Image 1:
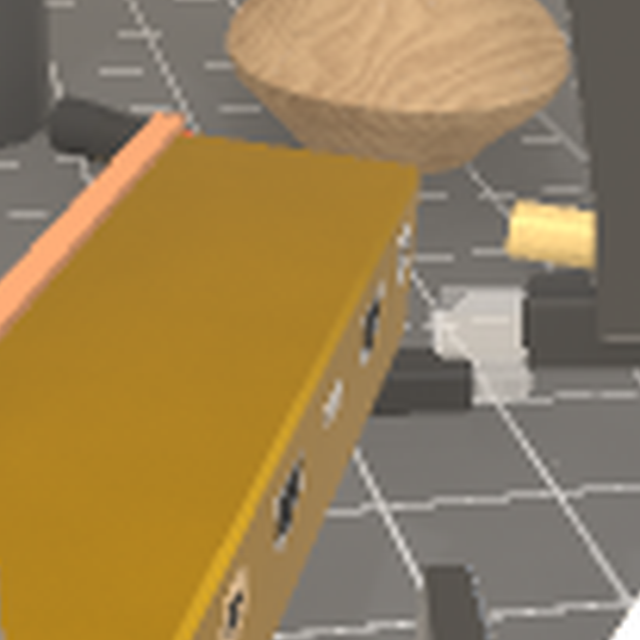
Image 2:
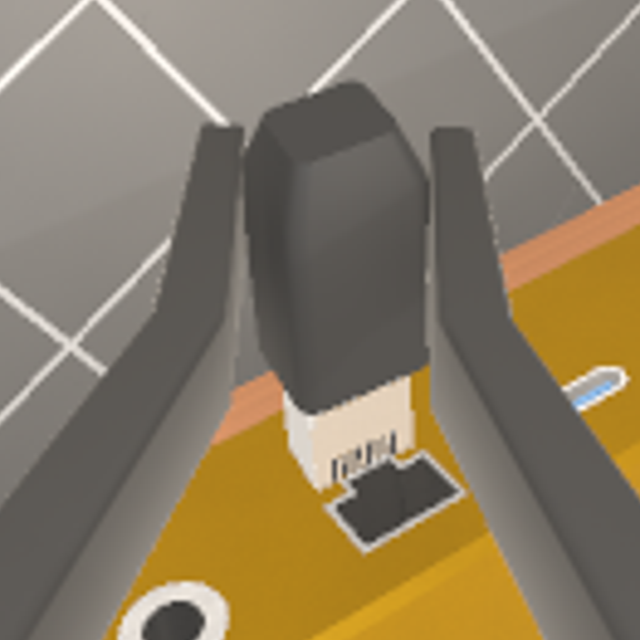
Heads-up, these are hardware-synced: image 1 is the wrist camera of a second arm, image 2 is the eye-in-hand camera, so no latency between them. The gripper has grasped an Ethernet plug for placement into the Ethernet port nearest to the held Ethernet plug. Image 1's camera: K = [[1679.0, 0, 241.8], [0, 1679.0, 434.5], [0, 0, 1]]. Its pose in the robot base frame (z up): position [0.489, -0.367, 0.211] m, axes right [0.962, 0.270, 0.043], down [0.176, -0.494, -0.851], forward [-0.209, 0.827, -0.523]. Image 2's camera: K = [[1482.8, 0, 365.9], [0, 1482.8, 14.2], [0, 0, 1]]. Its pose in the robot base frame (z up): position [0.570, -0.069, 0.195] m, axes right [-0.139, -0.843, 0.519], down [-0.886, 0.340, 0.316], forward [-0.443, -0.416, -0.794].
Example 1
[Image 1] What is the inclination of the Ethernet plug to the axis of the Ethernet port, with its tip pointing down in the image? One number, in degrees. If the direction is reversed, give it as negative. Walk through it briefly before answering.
Tip at (438,320)
20 mm back along its center line: (559,319)
If it were straight, that would be at (558,340)
The difference has a component of 20.7 px up in the image
At about 6.15 px/mm, that's 20.7 / 6.15 = 3.4 mm
Its rear end leans asin(3.4 / 20) = 10° that way, so its tip points down in the image
Final answer: 10

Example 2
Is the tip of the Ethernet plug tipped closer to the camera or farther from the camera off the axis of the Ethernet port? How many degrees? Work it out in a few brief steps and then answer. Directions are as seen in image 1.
If it were straight, the Ethernet plug would be seen about 84° from end-on
It's seen about 79° from end-on
Its rear end leans 84 - 79 = 5° closer to the camera, so its tip points farther from the camera
Final answer: 5° farther

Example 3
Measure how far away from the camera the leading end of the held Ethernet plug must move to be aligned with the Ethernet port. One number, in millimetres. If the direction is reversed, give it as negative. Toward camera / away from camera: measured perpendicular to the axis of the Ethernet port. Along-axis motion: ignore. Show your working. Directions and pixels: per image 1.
Image 1: tip at (438,320), Ethernet port at (371,322)
Image 2: tip at (350,447), Ethernet port at (395,500)
Let g be the gap along the axis, d the offset away from image 1's camera, and s the offset downward in image 1
s ≈ -2.1 mm
In image 1 it looks 10.9 mm out along the axis: 0.99 g + 0.15 d = 10.9
In image 2 it looks -3.8 mm across the axis (right is positive): -1.0 d + 0.04 s = -3.8
Solving: g = 10.4 mm, d = 3.7 mm
Final answer: -3.7

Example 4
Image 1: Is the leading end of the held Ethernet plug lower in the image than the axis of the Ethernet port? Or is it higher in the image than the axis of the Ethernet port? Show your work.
Tip at (438,320), Ethernet port at (371,322)
Gap along the axis ≈ 10.5 mm
Pushed straight in, it lands at (376,310)
Its miss has a component of 12.5 px up in the image
Scale that way ≈ 6.02 px/mm
Offset = 12.5 / 6.02 = 2.1 mm
Final answer: Higher

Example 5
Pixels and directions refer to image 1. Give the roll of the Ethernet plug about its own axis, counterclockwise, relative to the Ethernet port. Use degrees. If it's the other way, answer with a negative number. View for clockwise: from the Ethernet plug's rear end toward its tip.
-4
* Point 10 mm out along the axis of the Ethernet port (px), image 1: (430,332)
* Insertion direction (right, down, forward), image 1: [-0.96, -0.18, 0.21]
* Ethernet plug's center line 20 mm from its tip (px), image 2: (342,319)
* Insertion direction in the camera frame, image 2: [0.14, 0.89, 0.44]
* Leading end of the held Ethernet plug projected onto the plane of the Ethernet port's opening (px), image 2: (364,519)

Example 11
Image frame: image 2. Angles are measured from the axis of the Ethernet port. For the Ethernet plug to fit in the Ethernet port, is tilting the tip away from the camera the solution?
No

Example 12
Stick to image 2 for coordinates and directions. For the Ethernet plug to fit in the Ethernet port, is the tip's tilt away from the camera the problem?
Yes
